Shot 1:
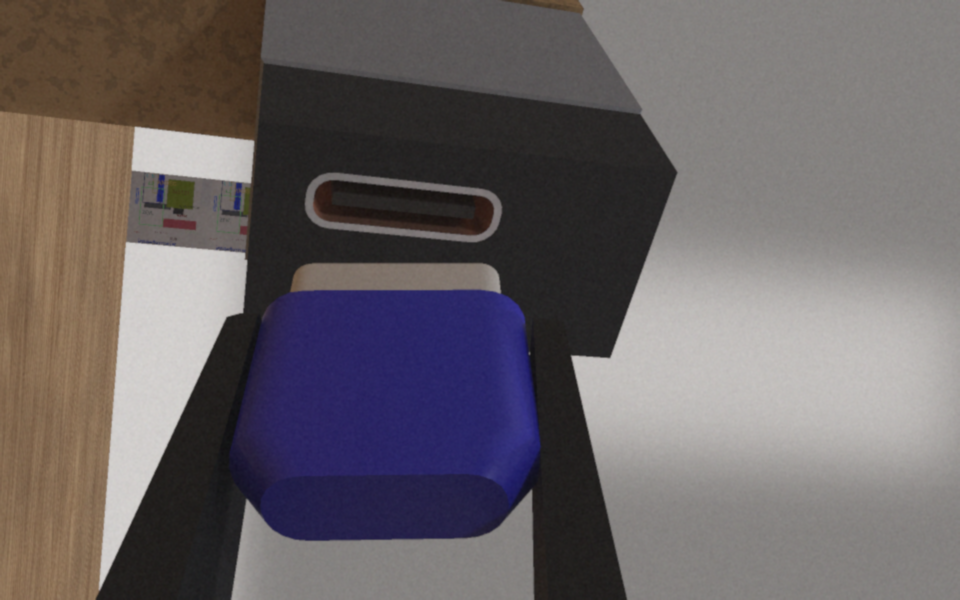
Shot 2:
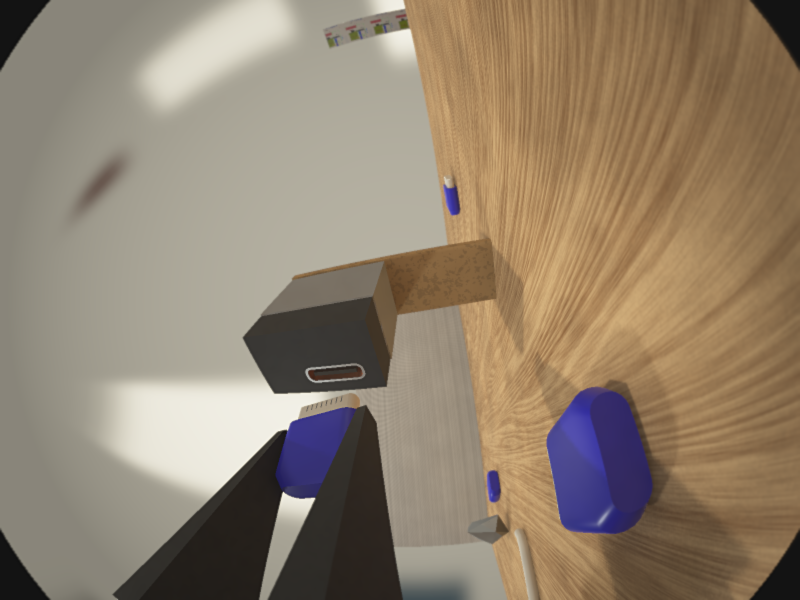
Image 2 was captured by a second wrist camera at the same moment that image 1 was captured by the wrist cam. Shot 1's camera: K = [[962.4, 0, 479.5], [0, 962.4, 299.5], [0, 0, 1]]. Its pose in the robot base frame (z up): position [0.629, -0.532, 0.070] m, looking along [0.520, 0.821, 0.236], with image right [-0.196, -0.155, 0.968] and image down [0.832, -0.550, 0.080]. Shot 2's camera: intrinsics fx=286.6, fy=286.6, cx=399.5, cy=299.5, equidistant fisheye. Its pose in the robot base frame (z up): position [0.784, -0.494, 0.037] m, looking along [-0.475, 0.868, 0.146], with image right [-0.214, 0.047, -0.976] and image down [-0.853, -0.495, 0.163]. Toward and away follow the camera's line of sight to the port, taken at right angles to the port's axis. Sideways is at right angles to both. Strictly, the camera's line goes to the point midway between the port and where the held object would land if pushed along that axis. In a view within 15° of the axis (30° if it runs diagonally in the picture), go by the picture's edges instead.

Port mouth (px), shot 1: (405, 208)
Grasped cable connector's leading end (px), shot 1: (397, 284)
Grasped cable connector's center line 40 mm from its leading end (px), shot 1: (386, 500)
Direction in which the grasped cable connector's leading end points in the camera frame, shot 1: [-0.04, -0.58, 0.82]
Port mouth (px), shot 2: (334, 373)
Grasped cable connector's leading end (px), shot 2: (329, 405)
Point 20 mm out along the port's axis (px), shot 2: (323, 403)
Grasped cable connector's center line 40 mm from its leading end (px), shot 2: (314, 488)
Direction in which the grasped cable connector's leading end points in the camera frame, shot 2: [-0.05, -0.43, 0.90]
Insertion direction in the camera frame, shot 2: [0.06, -0.45, 0.89]
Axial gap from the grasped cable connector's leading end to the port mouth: 21.3 mm
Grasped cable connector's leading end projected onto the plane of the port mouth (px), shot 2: (340, 373)
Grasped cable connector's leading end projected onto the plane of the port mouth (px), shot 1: (386, 206)
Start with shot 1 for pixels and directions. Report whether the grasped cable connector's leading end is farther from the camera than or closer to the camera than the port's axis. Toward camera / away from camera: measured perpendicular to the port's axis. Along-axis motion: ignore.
Closer
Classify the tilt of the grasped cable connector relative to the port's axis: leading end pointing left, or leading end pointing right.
Right
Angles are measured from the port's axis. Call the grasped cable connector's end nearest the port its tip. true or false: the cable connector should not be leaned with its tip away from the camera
true
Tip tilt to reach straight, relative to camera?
2° toward the camera.
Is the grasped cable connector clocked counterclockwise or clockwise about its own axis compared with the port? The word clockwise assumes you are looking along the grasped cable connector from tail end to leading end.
Counterclockwise
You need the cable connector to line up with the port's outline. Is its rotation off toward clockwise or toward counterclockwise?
It's off toward counterclockwise.
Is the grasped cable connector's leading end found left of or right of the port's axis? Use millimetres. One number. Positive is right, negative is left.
-2.8
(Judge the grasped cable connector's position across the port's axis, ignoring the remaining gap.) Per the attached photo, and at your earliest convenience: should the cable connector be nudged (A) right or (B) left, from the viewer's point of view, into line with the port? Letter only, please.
A
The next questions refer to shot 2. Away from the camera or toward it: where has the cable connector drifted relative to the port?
Toward it
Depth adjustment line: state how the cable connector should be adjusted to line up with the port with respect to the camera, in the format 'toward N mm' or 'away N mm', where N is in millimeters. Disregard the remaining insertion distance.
away 1.6 mm
